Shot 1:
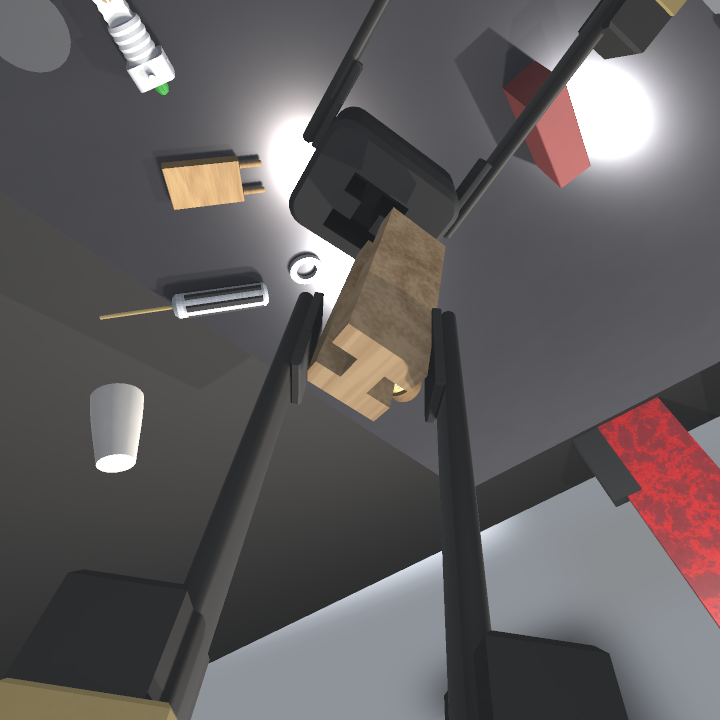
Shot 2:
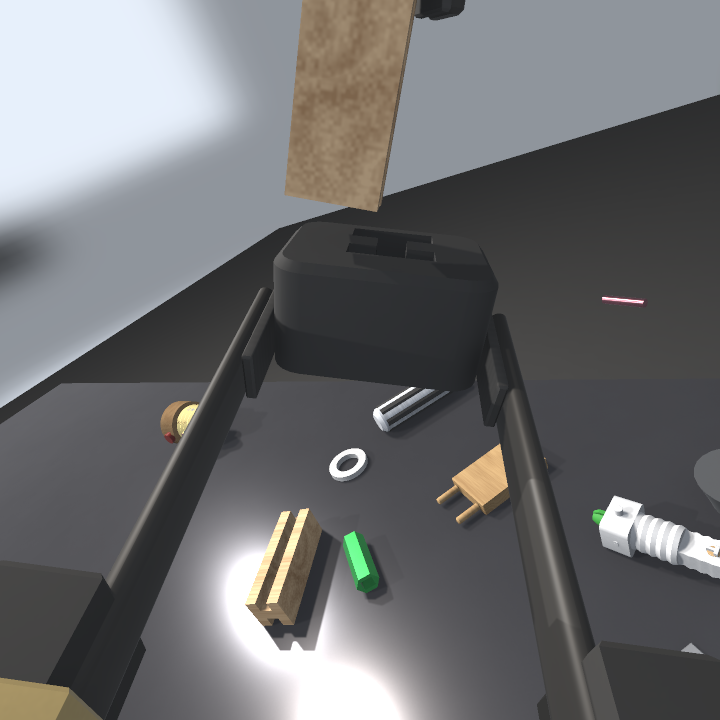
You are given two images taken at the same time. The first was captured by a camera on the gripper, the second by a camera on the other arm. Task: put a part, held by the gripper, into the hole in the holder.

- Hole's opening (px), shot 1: (364, 217)
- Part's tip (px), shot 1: (400, 250)
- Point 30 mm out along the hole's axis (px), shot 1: (357, 254)
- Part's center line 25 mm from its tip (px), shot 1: (388, 291)
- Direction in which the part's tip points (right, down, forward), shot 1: [0.20, -0.63, 0.75]
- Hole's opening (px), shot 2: (392, 243)
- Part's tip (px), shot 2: (337, 199)
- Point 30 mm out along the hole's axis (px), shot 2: (408, 106)
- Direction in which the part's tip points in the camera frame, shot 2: [-0.16, 0.90, 0.40]
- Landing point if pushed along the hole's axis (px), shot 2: (335, 237)
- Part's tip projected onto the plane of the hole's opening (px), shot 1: (400, 239)

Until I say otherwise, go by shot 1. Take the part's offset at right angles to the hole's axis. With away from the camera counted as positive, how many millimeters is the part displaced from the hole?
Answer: 7 mm

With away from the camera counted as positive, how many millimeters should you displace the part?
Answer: -7 mm

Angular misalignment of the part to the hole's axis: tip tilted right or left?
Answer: Right

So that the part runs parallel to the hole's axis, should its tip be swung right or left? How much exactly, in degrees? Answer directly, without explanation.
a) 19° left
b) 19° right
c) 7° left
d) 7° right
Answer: c

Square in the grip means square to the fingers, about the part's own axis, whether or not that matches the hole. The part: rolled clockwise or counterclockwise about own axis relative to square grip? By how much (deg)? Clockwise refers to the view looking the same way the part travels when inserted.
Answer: 28° clockwise

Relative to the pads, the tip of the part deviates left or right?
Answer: Right

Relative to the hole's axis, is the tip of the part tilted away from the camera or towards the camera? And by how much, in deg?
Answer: 4° towards

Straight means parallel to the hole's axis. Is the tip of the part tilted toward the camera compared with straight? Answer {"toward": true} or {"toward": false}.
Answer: {"toward": true}

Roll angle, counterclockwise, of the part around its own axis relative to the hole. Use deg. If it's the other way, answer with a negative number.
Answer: -1

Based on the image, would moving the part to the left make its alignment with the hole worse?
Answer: No

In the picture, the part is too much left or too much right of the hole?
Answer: Too much right

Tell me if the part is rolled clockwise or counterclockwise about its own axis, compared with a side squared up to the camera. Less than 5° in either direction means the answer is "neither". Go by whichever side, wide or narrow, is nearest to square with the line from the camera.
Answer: Clockwise
